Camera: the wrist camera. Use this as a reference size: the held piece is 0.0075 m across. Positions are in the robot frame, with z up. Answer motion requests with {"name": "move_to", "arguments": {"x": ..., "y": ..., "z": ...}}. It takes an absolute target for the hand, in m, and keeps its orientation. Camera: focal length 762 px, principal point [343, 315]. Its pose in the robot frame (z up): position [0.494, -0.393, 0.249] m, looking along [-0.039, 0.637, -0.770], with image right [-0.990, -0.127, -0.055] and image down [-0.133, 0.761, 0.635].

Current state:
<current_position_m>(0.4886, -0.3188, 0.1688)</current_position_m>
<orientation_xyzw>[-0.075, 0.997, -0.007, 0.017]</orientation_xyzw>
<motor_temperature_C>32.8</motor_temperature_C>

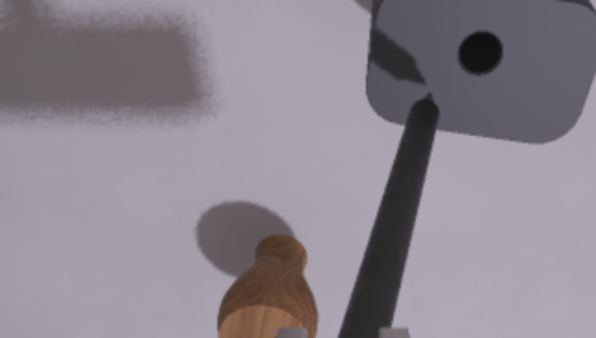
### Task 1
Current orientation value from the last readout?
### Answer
[-0.075, 0.997, -0.007, 0.017]

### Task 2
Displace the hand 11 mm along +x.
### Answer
{"name": "move_to", "arguments": {"x": 0.4996, "y": -0.3188, "z": 0.1688}}

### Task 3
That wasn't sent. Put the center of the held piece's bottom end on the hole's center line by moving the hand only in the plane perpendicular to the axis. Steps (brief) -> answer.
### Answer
Now at (0.4886, -0.3188, 0.1688)
Move by (-0.0111, -0.0108, 0.0000)
x: 0.4886 - 0.0111 = 0.4775
y: -0.3188 - 0.0108 = -0.3296
z: 0.1688 + 0.0000 = 0.1688
Answer: {"name": "move_to", "arguments": {"x": 0.4775, "y": -0.3296, "z": 0.1688}}
